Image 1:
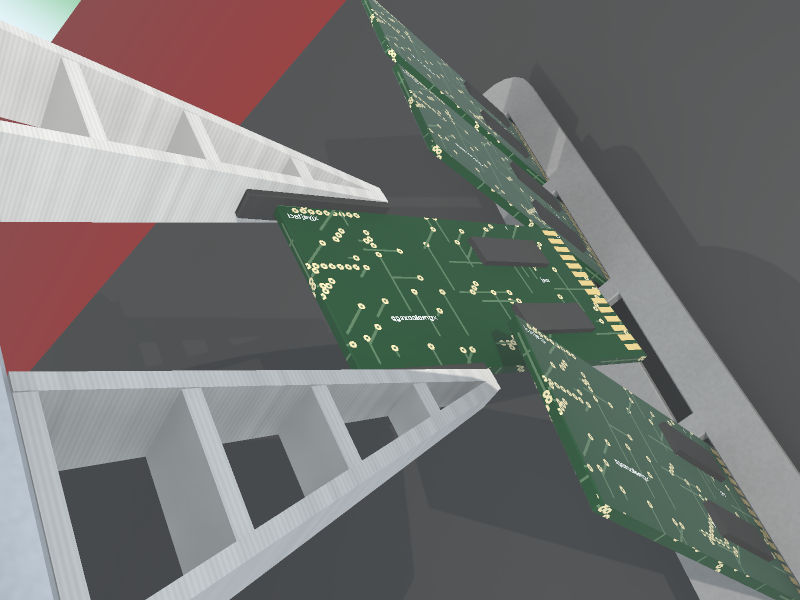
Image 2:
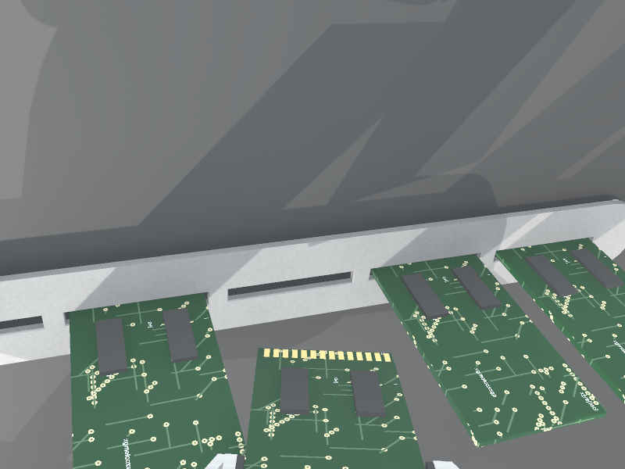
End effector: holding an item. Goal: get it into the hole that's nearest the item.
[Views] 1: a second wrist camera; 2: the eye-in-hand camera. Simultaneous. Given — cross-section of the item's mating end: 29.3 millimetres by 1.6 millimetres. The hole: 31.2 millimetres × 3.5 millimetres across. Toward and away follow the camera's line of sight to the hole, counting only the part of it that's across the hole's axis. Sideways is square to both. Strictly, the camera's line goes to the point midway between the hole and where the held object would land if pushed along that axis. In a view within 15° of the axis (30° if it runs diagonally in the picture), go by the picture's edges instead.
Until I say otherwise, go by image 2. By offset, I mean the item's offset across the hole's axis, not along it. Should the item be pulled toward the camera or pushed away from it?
pulled

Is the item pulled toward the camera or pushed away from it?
pushed

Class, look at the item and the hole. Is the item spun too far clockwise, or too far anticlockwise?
clockwise

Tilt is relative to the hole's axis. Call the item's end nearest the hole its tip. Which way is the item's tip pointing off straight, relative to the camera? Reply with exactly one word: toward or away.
away

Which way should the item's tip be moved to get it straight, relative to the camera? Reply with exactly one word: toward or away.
toward

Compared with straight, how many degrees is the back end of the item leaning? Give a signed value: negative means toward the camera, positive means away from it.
-23°

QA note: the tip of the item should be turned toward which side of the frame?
Left

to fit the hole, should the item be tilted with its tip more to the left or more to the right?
left
